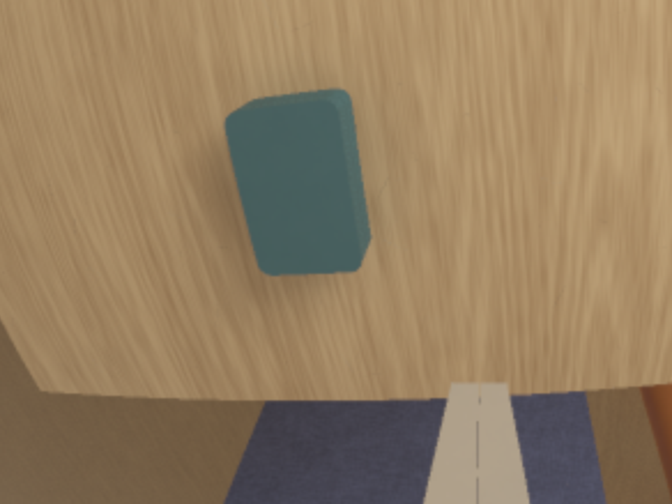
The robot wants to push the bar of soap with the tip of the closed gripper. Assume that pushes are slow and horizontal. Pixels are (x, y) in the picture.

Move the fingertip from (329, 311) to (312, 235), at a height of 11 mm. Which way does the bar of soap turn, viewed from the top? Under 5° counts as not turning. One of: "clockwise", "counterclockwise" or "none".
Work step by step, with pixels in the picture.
In the picture, it goes mostly up.
The center of mass is at (301, 184).
The push's line passes through the center of mass.
Pushing up, through the center of mass, slides it with almost no turn.
Answer: none
